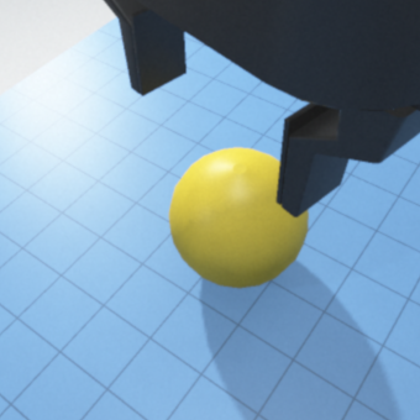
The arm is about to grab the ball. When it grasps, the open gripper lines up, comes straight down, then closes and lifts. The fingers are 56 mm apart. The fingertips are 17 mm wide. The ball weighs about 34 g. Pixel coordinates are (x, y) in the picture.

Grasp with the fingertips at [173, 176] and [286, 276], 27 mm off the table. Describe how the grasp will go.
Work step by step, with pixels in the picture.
Way in: clear.
The fingers overlap it by 21 mm from their tips.
Width at the pads: 46 mm
Once gripped, the pads press on it about 10° from head-on.
Weight: about 34 g
Center of mass: [238, 216], 7 mm horizontally from the middle of where it's gripped
The pads can hold that.
Answer: It's held firmly, and lifts cleanly.
